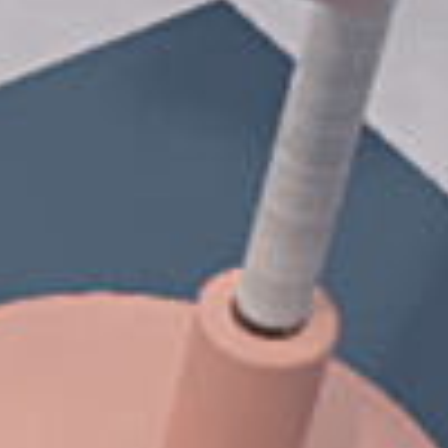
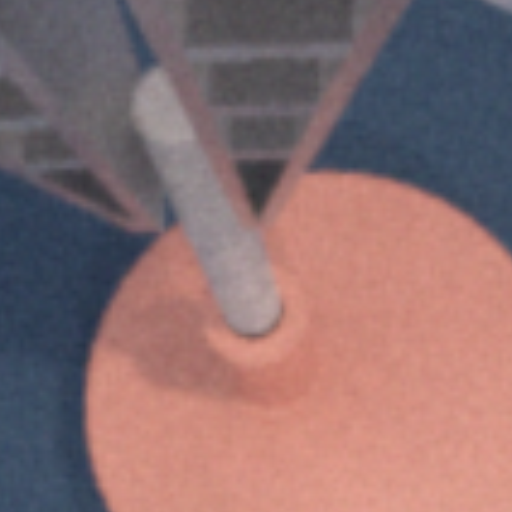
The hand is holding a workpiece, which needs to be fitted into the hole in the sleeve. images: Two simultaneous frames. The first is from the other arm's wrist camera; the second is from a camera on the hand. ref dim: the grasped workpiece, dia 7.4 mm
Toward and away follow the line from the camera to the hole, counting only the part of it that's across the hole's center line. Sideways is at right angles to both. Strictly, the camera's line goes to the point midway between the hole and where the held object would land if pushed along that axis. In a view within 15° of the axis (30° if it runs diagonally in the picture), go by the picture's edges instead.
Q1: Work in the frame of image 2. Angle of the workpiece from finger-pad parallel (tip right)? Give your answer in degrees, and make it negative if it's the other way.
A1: 0

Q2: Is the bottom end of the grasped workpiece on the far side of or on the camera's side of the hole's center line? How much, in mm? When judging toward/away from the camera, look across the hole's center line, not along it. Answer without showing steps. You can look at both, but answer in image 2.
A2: 0 mm

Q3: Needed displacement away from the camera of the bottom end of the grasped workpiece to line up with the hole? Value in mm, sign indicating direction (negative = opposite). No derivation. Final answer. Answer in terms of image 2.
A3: 0

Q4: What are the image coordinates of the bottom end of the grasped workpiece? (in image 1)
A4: [271, 305]

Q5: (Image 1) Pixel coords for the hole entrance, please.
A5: [268, 313]

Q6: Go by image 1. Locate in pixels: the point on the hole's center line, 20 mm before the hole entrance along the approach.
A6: [307, 170]

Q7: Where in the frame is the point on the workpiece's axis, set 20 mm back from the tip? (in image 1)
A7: [310, 162]

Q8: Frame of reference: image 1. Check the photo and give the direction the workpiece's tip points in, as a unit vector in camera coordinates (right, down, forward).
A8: [-0.03, 0.69, 0.72]

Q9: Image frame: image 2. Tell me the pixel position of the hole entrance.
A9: [253, 310]

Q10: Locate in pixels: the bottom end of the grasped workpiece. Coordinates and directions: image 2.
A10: [252, 307]

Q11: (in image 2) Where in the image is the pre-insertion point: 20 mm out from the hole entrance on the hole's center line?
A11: [235, 262]

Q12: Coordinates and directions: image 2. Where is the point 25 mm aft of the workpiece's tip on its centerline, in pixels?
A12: [228, 244]

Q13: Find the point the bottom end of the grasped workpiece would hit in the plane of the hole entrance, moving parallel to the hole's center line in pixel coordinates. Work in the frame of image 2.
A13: [253, 310]

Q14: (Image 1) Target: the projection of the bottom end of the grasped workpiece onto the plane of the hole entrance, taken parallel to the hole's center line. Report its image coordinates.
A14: [269, 313]

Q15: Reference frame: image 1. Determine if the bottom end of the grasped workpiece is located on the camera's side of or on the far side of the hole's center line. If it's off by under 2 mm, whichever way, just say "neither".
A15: neither
